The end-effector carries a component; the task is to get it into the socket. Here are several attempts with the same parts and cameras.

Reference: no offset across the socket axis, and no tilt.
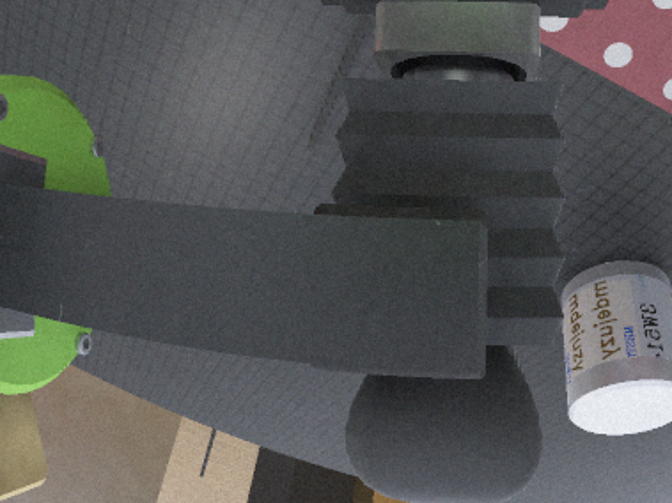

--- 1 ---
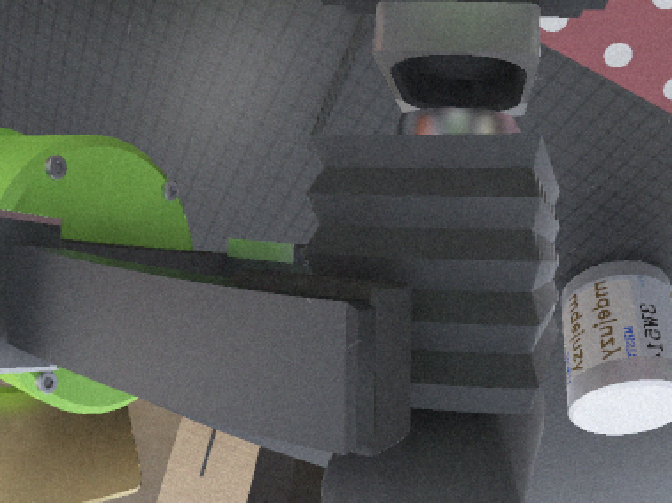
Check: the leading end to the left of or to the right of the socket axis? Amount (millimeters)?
right, 1.2 mm
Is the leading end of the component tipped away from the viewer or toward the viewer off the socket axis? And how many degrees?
0°
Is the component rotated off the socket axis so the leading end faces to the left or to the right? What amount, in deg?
0°
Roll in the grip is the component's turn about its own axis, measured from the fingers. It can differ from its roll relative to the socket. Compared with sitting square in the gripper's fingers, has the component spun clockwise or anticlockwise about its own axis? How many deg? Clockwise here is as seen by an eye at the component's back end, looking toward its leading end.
clockwise, 8°
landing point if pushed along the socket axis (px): (467,83)
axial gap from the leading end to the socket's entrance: 7.8 mm

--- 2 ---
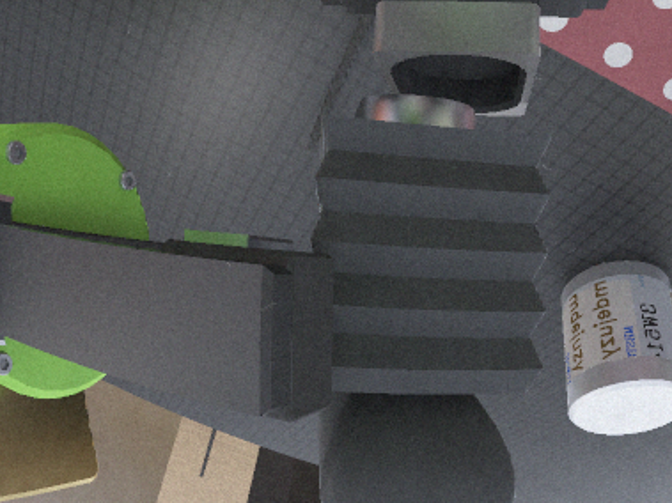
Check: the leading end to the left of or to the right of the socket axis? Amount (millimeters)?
left, 8.0 mm
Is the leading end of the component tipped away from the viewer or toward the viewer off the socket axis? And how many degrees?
toward, 2°
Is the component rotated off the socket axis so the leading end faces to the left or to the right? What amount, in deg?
right, 1°
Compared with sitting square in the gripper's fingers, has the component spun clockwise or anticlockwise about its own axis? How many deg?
clockwise, 29°
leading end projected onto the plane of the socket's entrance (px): (411,82)
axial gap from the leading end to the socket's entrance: 5.6 mm

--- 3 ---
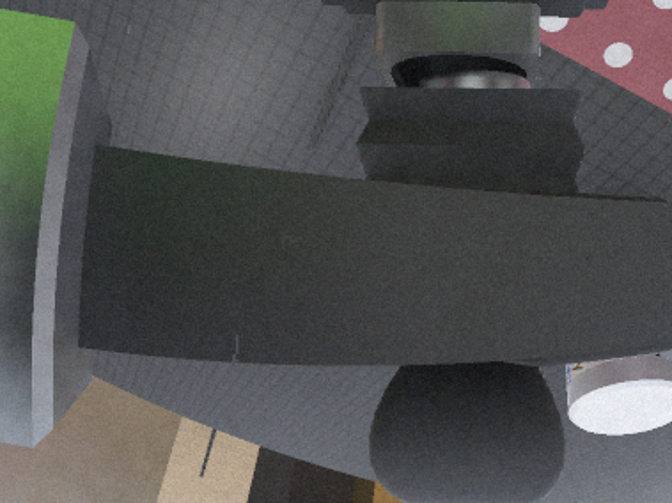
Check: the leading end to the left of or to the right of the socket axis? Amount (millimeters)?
right, 2.6 mm
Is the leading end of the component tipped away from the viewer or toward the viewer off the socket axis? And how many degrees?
0°
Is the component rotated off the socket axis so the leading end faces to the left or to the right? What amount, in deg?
0°
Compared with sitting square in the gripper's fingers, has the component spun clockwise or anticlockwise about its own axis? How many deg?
anticlockwise, 28°
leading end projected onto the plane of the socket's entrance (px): (475,88)
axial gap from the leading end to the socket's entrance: 1.4 mm

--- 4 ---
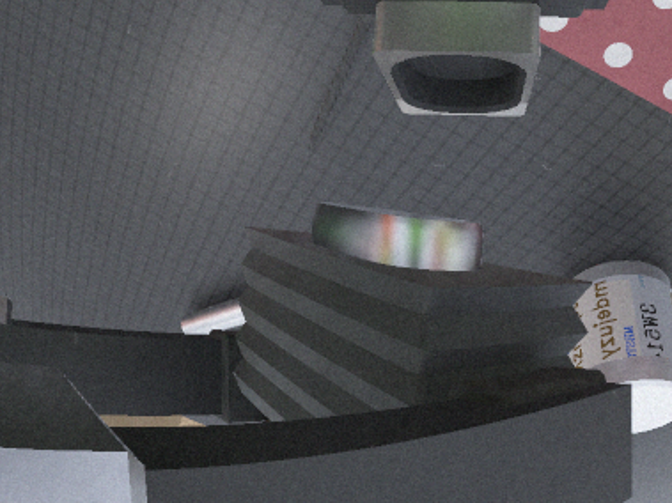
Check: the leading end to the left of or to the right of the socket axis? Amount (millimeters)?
left, 9.7 mm
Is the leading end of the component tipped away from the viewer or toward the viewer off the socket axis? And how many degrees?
toward, 6°
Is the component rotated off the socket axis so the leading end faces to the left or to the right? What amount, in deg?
right, 4°
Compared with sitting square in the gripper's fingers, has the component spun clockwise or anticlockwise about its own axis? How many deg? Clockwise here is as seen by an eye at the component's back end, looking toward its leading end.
anticlockwise, 4°
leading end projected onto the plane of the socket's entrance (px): (400,80)
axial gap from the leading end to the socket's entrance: 21.1 mm

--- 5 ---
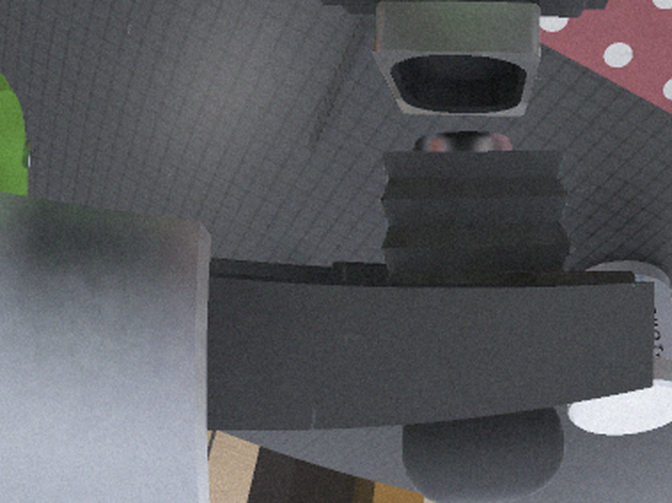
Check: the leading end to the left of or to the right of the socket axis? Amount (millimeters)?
right, 0.2 mm
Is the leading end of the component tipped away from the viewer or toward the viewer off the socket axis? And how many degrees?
away, 3°
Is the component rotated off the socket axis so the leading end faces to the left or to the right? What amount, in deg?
left, 3°
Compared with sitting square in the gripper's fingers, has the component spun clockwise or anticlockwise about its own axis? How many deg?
anticlockwise, 25°
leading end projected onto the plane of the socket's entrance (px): (460,113)
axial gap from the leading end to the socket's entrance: 7.4 mm

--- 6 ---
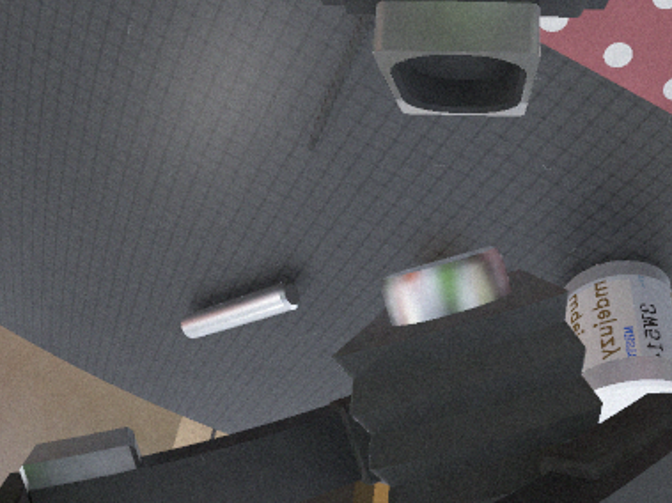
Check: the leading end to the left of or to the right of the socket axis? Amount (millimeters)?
left, 2.3 mm
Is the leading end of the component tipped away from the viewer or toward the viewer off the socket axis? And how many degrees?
toward, 1°
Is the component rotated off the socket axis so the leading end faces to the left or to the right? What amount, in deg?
left, 18°
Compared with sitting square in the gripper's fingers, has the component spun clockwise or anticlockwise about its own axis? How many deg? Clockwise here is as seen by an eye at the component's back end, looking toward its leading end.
anticlockwise, 31°
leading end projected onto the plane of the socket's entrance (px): (446,83)
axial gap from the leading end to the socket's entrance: 28.5 mm

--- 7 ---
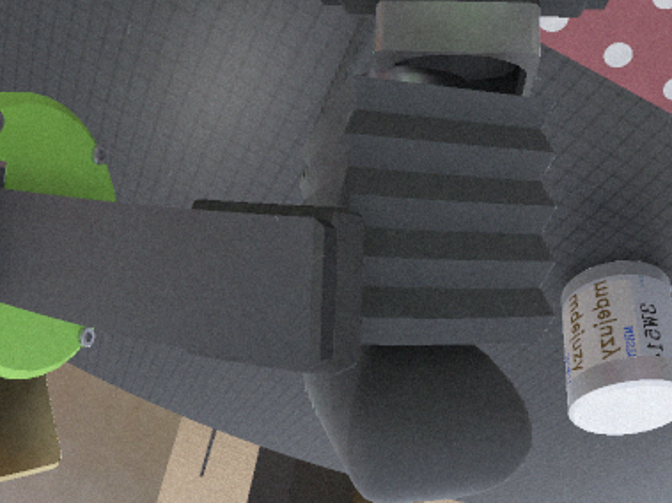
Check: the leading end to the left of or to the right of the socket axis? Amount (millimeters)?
left, 9.5 mm
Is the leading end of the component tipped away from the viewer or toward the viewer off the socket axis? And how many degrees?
0°
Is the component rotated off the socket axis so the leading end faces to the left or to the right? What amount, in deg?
0°
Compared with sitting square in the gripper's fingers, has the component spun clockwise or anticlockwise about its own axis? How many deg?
clockwise, 29°
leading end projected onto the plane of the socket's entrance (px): (402,88)
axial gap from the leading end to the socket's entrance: 0.9 mm
